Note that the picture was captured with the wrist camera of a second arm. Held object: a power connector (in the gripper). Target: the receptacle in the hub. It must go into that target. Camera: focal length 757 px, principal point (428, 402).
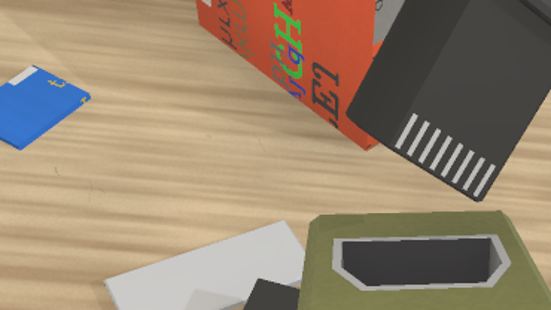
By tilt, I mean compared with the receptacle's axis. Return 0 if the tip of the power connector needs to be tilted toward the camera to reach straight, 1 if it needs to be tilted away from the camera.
1
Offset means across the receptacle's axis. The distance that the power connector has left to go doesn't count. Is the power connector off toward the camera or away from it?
away
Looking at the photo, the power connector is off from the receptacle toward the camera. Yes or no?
No
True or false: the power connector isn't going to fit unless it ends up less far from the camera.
True
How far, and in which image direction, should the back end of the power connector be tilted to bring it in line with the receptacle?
31° to the left
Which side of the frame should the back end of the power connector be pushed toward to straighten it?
Left
